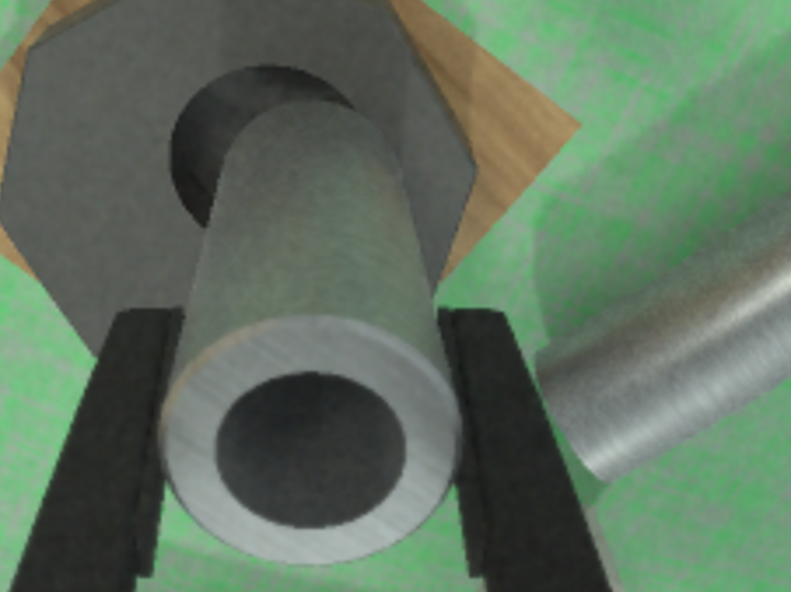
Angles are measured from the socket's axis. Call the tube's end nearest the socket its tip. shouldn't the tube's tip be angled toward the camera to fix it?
yes

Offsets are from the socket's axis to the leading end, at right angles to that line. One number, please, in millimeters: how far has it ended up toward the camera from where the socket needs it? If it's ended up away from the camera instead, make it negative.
-2 mm

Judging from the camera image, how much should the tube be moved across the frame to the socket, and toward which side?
6 mm toward the left
